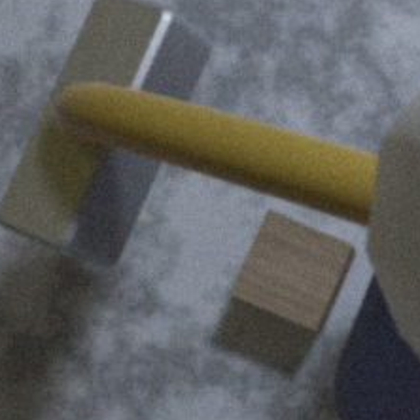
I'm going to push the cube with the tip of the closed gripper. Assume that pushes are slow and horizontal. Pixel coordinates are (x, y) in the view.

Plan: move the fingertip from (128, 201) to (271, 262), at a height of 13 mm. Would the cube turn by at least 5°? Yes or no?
No
